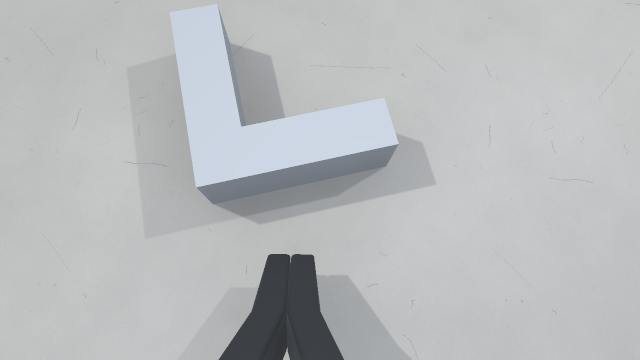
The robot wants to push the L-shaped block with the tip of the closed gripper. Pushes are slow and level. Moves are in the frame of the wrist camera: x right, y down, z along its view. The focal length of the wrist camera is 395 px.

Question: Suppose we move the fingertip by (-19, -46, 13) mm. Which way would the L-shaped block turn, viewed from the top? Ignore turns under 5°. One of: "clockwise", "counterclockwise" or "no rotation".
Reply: clockwise

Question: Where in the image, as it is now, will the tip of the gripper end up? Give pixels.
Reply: (248, 157)

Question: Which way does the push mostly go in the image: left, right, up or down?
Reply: up

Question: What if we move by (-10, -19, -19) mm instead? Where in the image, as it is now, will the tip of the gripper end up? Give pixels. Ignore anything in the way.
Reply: (255, 231)

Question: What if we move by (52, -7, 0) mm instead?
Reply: (427, 256)

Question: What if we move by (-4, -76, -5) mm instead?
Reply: (280, 70)
